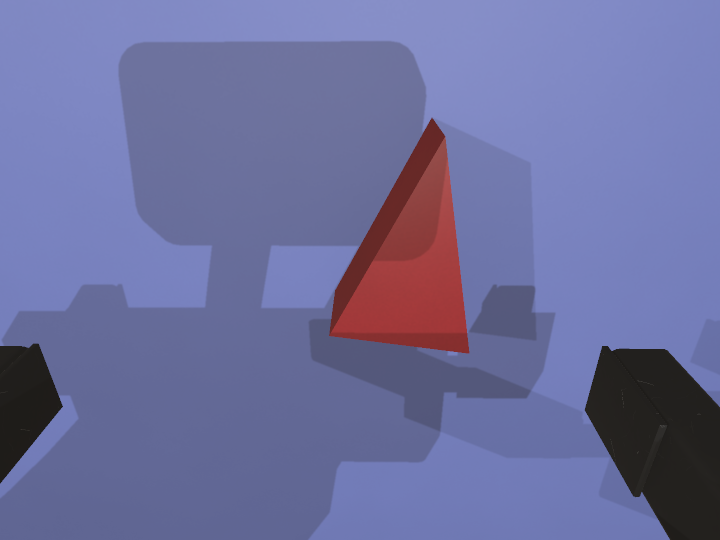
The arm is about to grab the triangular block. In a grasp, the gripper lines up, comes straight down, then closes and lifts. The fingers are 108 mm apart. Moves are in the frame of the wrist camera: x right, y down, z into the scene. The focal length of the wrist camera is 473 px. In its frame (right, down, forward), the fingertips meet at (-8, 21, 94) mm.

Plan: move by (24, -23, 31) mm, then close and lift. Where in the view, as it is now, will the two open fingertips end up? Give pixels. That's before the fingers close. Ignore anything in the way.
(216, 262) and (624, 263)

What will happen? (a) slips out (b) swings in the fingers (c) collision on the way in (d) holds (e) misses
d
